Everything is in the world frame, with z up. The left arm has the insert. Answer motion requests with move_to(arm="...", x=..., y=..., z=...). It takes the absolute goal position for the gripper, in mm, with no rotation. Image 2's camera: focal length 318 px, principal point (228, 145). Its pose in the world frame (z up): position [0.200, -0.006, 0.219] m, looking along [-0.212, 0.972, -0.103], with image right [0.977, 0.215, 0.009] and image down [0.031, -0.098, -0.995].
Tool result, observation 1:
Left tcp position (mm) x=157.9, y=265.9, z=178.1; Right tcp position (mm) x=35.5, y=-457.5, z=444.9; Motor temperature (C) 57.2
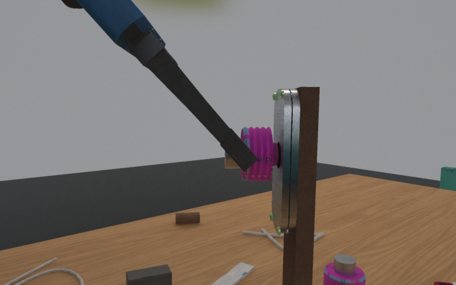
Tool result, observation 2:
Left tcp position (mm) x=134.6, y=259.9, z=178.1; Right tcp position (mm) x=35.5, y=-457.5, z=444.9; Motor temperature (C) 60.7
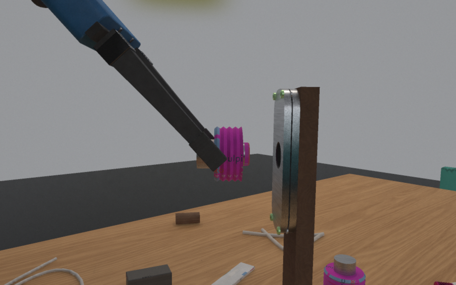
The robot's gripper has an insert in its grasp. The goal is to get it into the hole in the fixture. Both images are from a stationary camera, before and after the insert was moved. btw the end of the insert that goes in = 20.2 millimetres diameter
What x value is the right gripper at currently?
35.5 mm
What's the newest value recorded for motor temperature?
60.7 C
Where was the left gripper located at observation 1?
x=157.9, y=265.9, z=178.1
